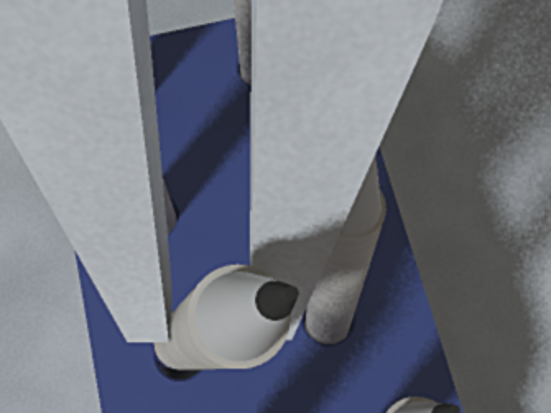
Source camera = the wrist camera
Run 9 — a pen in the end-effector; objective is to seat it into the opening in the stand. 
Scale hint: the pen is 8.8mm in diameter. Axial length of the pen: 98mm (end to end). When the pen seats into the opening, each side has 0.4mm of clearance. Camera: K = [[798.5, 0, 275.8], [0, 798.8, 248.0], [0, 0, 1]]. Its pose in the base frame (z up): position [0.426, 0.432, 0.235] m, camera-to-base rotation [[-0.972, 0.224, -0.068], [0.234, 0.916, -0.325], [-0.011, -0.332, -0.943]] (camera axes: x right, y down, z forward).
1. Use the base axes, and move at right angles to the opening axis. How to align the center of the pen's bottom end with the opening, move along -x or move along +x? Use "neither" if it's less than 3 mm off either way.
neither
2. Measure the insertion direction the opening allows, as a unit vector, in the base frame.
[0.00, 0.00, -1.00]
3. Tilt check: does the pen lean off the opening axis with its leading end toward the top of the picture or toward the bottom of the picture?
Up
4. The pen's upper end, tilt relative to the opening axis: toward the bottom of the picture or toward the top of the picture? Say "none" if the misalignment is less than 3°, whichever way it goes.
Down
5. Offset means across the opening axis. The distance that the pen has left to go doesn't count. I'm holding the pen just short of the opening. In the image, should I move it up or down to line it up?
up
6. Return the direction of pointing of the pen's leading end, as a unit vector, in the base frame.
[0.15, -0.22, -0.96]
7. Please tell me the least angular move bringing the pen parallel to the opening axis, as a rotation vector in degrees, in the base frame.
[13, 9, 0]
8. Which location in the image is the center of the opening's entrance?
(181,354)
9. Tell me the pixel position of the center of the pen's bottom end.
(176,344)
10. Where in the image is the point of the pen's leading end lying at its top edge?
(177,325)
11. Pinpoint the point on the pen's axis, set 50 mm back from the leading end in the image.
(206,331)
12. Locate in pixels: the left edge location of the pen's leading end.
(157,344)
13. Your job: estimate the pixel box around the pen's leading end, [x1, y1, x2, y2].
[157, 325, 195, 363]
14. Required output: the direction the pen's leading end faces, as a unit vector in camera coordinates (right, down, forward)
[-0.19, 0.15, 0.97]
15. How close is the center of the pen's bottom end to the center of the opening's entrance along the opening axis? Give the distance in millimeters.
Hard to tell from nearly end-on: about 2 to 19 mm. A side view would help.
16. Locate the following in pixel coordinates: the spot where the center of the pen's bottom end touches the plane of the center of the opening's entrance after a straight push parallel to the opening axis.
(184,357)
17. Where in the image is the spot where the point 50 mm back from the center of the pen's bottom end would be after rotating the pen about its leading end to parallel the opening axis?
(122,252)
